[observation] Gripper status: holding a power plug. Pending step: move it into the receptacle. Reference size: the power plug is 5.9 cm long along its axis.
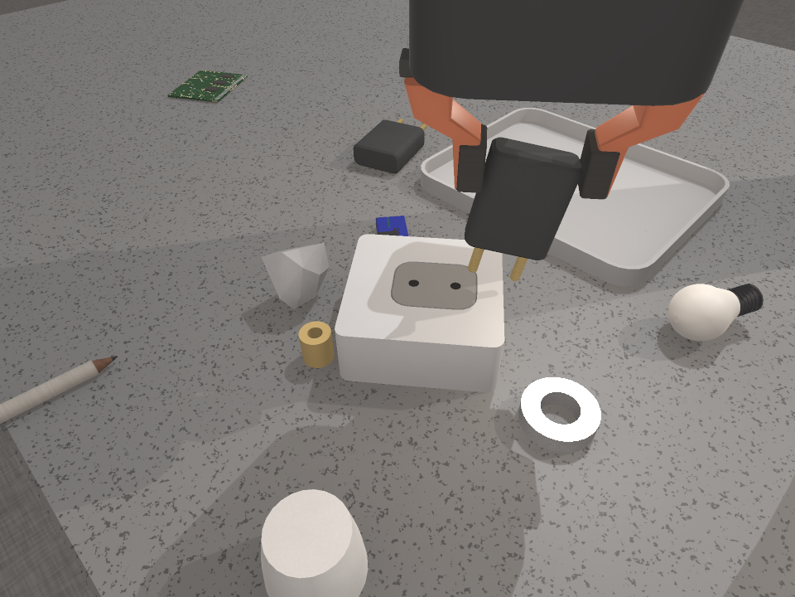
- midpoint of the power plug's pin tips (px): (493, 274)
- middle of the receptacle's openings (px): (434, 284)
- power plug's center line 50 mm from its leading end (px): (530, 173)
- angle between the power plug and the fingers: 13°
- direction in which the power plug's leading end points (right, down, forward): [-0.17, 0.74, 0.65]
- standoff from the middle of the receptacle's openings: 8.5 mm
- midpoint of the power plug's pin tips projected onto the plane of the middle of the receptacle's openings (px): (491, 288)
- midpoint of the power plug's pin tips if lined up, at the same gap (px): (435, 270)

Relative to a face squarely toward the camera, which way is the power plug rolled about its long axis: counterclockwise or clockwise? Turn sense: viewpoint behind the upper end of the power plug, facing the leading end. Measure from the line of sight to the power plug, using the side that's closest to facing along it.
counterclockwise

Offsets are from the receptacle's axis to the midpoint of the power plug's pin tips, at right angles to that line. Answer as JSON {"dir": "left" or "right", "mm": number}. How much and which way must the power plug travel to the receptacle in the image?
{"dir": "left", "mm": 25.5}

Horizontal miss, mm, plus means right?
25.5 mm

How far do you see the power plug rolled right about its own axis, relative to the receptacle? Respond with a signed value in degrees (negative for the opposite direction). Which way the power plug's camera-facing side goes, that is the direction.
0

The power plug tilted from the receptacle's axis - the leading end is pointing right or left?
left

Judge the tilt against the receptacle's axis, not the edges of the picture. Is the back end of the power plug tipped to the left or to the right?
right
